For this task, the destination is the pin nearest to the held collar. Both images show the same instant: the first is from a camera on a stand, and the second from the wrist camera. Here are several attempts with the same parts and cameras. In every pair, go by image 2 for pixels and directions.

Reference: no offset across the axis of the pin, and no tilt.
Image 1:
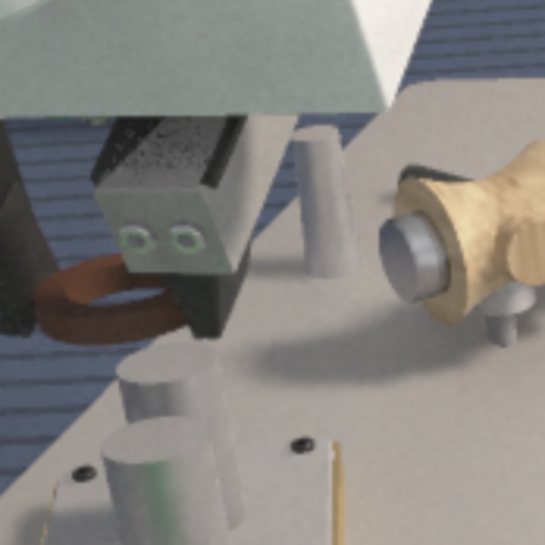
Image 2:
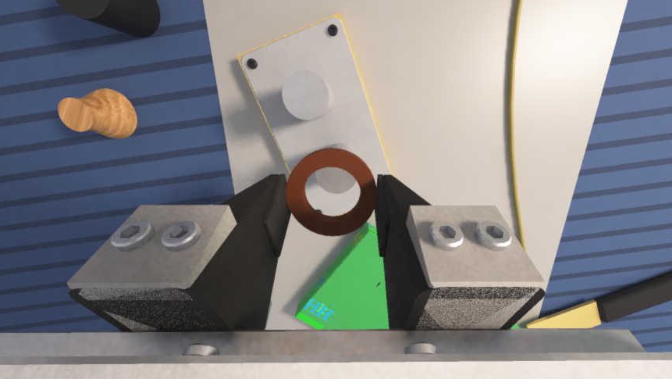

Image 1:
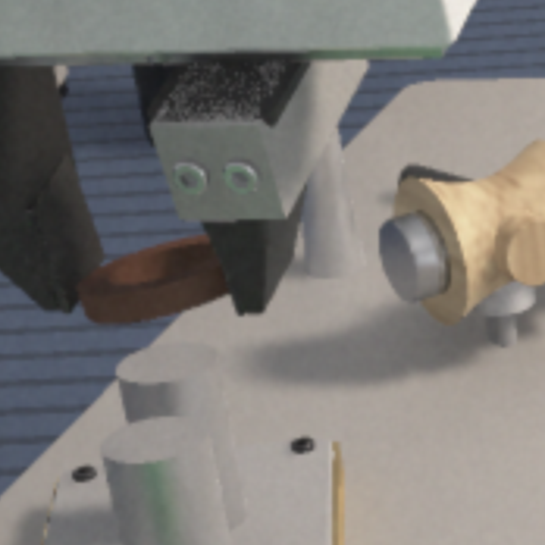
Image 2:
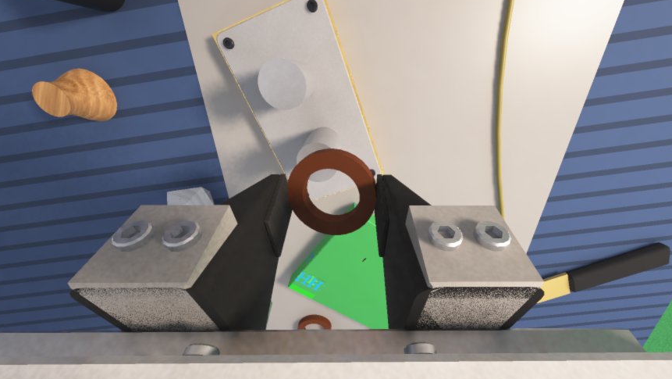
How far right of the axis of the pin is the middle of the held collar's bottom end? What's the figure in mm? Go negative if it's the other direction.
+9
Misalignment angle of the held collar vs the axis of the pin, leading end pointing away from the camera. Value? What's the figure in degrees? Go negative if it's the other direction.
+1
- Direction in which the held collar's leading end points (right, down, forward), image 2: [0.14, -0.38, 0.91]

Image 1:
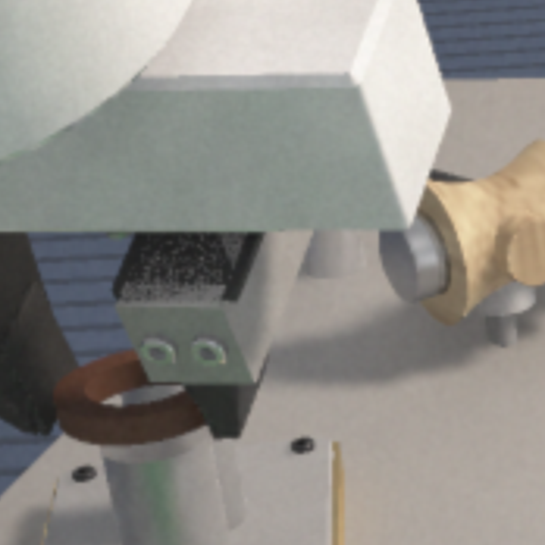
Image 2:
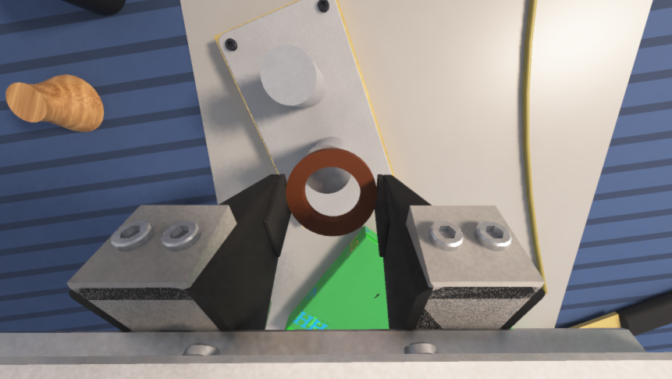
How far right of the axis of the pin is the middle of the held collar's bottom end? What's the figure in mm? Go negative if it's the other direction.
+4
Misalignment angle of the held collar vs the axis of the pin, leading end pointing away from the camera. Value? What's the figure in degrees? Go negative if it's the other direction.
0
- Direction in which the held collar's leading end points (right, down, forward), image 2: [-0.01, -0.29, 0.96]
